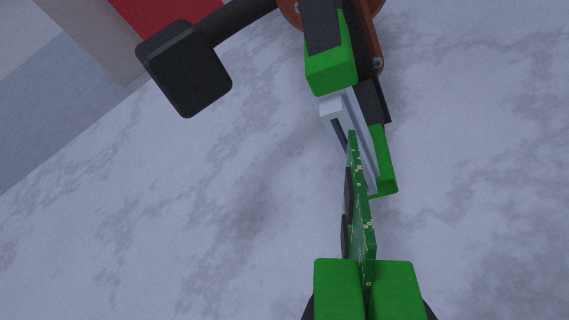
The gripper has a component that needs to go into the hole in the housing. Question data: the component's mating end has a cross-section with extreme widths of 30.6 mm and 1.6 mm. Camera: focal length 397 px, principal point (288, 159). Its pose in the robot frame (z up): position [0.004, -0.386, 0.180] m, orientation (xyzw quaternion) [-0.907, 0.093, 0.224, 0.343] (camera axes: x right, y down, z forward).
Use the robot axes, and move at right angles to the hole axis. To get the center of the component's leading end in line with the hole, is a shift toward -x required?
no
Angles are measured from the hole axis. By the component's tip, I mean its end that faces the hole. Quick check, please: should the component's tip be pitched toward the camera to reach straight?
Yes
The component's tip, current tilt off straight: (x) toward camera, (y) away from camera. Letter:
y
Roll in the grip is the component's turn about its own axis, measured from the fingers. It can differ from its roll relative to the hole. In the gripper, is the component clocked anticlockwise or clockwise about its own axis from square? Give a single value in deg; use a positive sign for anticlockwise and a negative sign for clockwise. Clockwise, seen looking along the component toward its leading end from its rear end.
0
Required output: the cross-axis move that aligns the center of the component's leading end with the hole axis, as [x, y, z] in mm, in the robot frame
[2.0, 0.0, -0.2]
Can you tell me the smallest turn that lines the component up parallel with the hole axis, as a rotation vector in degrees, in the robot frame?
[14, 0, -4]
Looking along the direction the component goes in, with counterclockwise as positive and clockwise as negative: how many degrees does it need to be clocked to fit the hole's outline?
22°
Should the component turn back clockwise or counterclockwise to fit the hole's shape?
counterclockwise
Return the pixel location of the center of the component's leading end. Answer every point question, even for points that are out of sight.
(347, 181)
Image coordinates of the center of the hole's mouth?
(351, 158)
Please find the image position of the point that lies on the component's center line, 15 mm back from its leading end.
(351, 218)
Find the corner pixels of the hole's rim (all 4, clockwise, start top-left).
(329, 120), (337, 117), (369, 191), (363, 192)
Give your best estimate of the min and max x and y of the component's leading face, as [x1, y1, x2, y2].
[340, 129, 355, 225]
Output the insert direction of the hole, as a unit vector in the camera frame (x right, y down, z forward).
[0.01, -0.72, 0.70]
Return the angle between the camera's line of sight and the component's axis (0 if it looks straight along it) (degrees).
35°
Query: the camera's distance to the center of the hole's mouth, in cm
11.0 cm
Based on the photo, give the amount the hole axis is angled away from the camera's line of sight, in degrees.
46°
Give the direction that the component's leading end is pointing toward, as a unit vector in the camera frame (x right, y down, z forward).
[0.06, -0.53, 0.85]
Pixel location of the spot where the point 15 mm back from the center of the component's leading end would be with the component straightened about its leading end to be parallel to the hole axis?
(353, 228)
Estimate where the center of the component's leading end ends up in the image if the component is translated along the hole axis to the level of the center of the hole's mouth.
(344, 160)
